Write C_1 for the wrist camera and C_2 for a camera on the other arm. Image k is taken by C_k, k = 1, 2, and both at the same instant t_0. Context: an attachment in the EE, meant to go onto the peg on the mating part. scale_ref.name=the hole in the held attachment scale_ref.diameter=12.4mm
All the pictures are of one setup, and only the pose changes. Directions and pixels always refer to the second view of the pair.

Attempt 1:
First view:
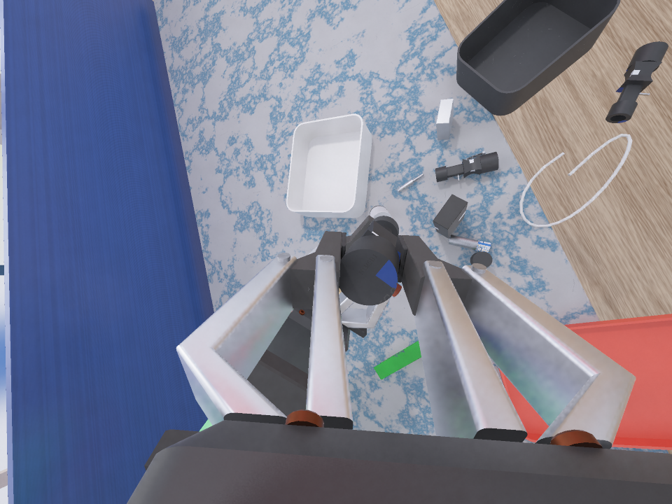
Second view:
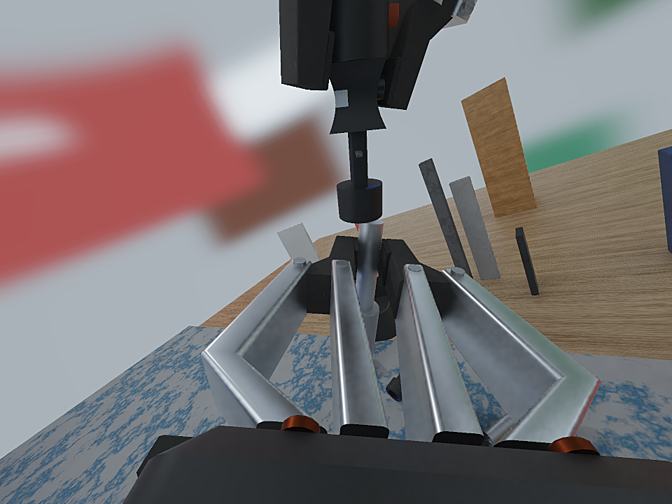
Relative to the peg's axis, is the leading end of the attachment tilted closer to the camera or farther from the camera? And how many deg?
farther, 8°
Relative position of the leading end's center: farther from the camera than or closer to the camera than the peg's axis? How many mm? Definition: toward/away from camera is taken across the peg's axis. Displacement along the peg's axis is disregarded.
0 mm
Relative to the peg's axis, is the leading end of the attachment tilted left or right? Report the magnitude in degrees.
right, 7°
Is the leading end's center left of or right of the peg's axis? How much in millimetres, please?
left, 5 mm

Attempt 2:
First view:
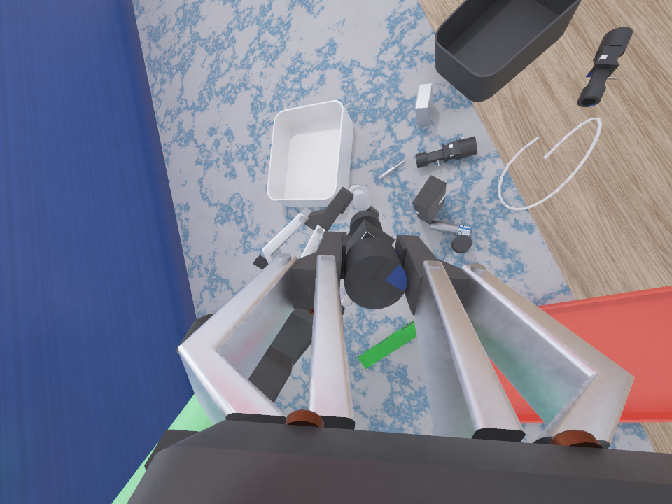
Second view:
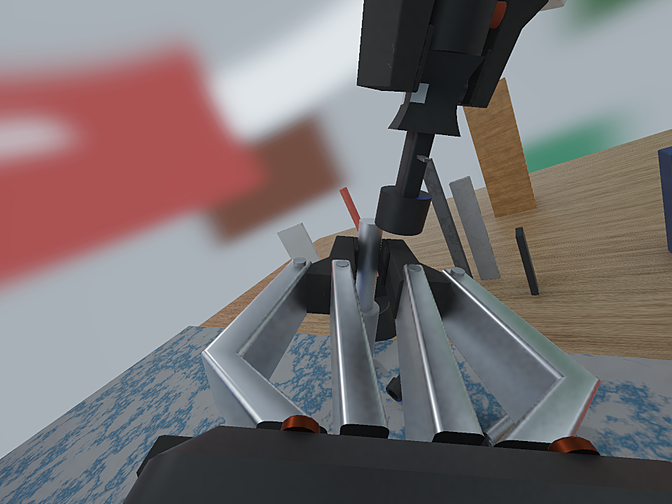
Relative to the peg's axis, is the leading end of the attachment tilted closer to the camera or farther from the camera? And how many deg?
farther, 5°
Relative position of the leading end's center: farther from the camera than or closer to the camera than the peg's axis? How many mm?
closer, 9 mm
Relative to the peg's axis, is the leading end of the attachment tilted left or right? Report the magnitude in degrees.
left, 4°
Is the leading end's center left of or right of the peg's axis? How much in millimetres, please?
right, 12 mm

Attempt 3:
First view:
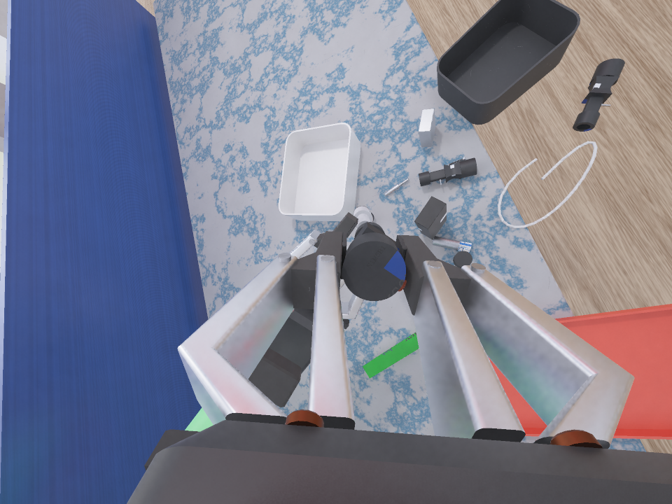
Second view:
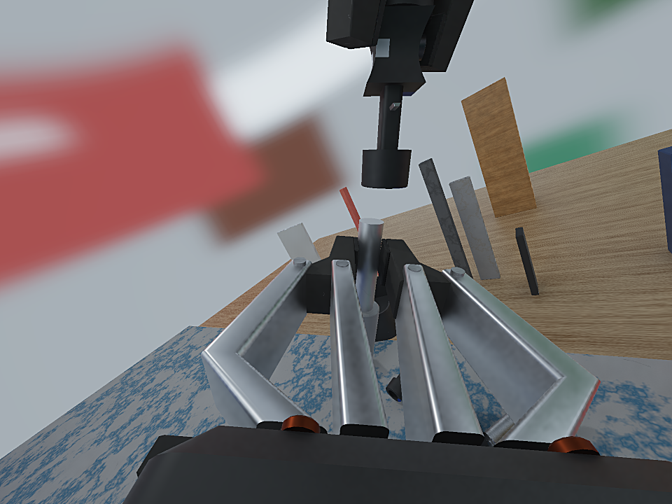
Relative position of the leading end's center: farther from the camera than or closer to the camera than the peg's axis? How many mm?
0 mm
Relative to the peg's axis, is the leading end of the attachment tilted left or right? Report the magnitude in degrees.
right, 3°
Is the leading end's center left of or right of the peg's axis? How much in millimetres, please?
right, 4 mm

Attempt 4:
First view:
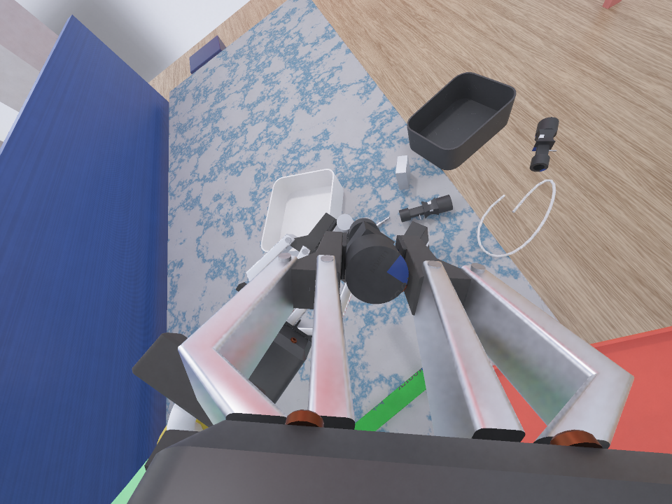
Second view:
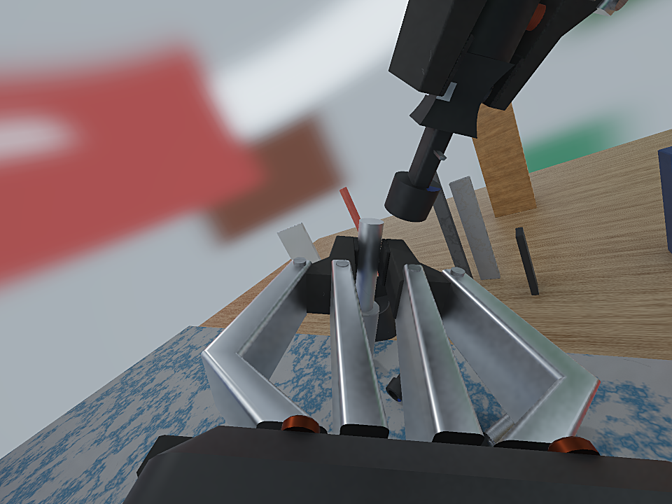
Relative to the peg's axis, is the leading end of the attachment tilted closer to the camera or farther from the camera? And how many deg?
farther, 13°
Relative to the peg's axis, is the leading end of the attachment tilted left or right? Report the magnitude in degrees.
left, 11°
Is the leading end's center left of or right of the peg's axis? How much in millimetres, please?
right, 15 mm

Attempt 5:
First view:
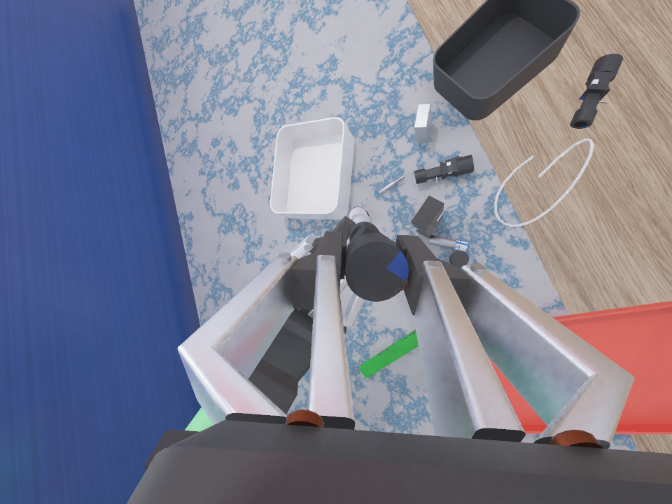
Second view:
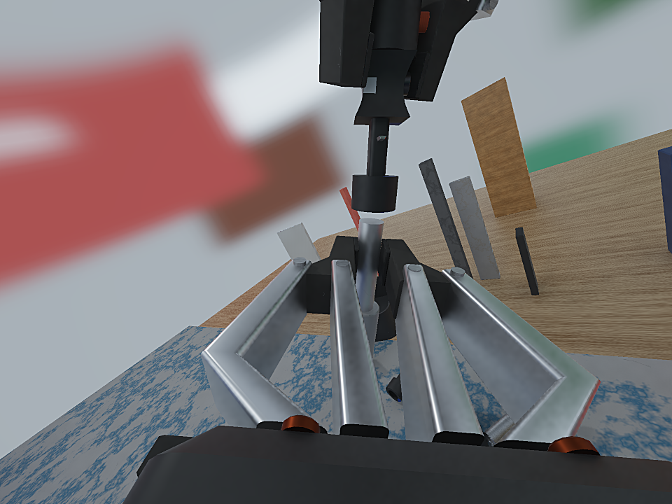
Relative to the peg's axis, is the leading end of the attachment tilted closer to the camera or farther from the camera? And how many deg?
closer, 2°
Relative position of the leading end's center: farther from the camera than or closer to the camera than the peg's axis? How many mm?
0 mm
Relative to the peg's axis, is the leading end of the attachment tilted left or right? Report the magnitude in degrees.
right, 2°
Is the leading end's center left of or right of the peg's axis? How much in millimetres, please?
0 mm

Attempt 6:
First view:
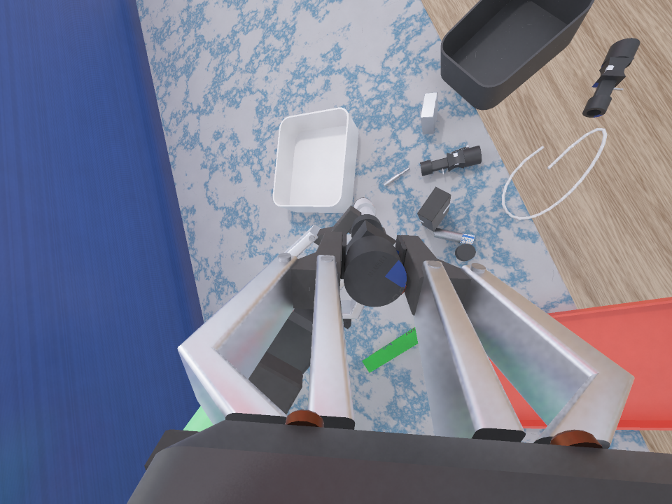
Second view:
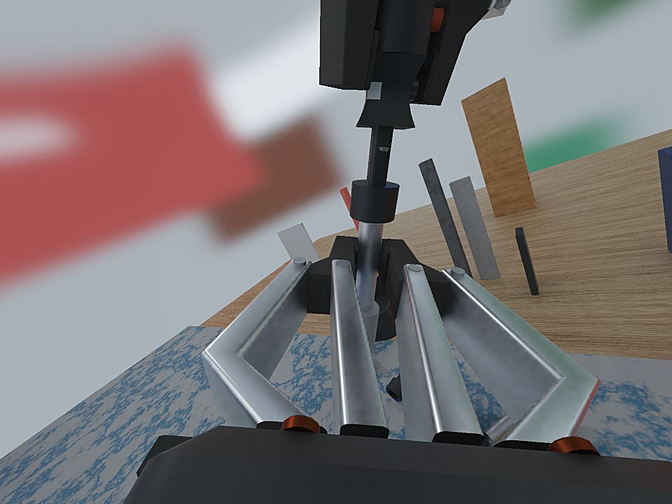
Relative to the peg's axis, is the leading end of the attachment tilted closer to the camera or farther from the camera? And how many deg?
farther, 3°
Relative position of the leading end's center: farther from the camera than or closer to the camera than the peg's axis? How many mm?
closer, 4 mm
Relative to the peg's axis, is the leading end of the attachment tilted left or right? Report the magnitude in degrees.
left, 1°
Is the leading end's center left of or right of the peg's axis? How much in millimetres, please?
0 mm
